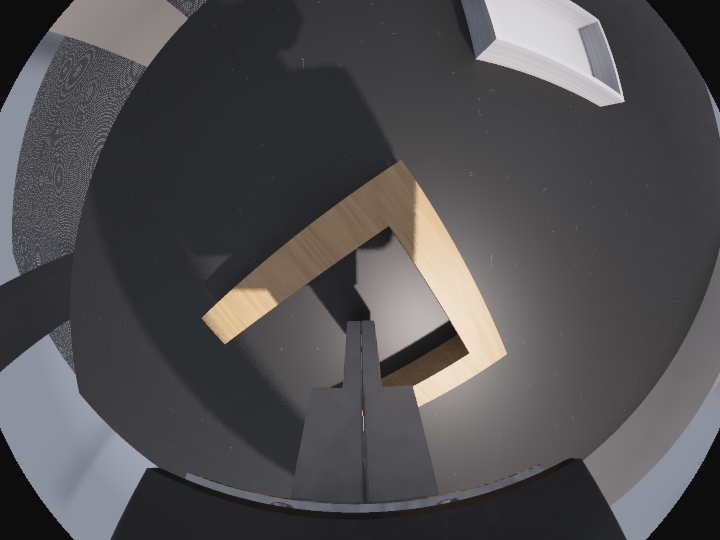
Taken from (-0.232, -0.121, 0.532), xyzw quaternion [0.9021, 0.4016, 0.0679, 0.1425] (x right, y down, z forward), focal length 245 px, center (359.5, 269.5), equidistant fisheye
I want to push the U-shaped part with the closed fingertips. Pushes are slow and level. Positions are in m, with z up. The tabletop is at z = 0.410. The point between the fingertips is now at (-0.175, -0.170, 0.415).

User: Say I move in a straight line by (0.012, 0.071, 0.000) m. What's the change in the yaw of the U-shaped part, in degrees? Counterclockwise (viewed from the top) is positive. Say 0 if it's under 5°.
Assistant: 0

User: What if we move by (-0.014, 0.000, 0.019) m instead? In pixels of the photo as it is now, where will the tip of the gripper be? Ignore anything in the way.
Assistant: (342, 335)

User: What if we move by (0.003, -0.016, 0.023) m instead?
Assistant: (342, 376)

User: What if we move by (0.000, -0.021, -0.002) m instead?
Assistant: (335, 349)
